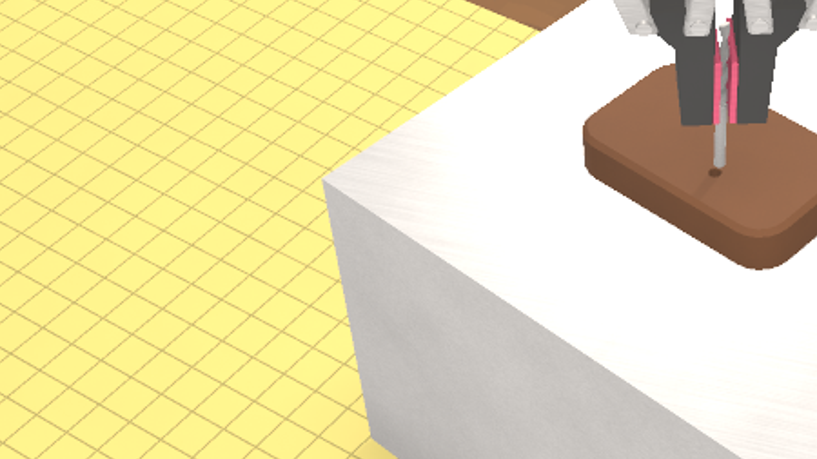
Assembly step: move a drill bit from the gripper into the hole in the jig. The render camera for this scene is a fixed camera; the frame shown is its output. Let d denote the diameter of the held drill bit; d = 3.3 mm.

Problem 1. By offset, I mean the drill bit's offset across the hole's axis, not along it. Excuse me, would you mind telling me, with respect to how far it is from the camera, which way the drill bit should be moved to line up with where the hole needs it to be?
Nearer the camera
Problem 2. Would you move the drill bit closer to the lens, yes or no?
Yes
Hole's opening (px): (714, 172)
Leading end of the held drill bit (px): (719, 164)
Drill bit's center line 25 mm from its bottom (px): (721, 100)
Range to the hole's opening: 61.7 cm
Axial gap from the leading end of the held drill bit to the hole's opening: 2 mm
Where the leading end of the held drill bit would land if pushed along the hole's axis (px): (719, 168)
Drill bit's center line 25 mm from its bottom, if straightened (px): (717, 100)
